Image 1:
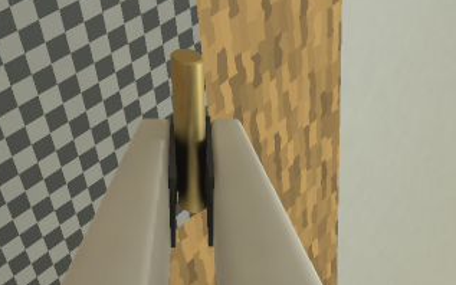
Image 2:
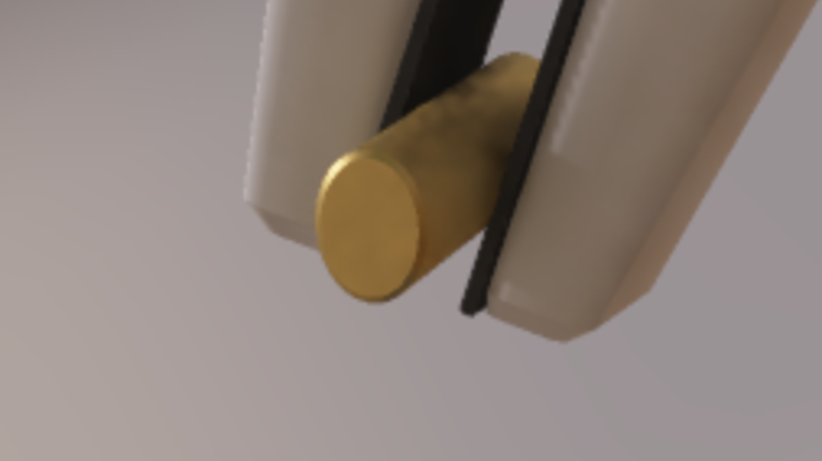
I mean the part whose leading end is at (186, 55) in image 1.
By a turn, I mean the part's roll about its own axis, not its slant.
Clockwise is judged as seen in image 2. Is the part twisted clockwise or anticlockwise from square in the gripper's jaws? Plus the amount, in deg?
anticlockwise, 21°
